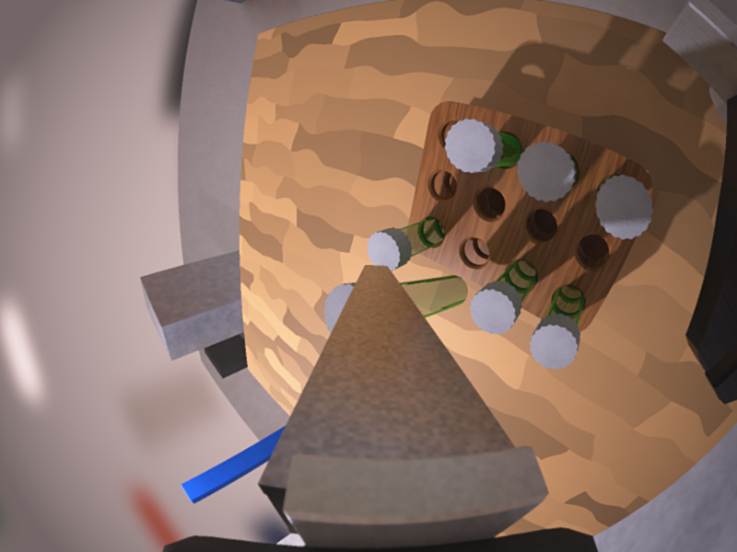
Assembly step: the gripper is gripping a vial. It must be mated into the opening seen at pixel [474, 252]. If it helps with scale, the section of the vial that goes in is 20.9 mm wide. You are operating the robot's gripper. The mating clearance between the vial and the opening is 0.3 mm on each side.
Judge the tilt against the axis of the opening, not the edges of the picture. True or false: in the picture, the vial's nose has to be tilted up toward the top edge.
True
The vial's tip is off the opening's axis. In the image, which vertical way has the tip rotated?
Down
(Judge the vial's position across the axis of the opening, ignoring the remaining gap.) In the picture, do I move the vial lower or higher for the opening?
Move it higher in the picture.
